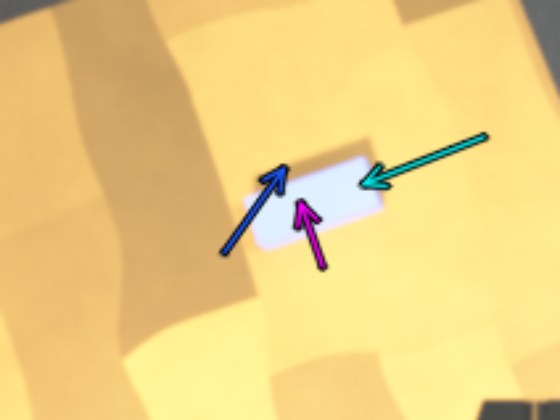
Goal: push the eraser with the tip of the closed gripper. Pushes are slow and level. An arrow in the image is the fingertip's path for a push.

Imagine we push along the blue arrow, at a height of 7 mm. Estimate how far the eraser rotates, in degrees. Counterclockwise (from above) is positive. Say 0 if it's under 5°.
-42

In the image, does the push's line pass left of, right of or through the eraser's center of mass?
Left of it

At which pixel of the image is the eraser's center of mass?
[315, 203]

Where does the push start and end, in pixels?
From [224, 252] to [283, 169]
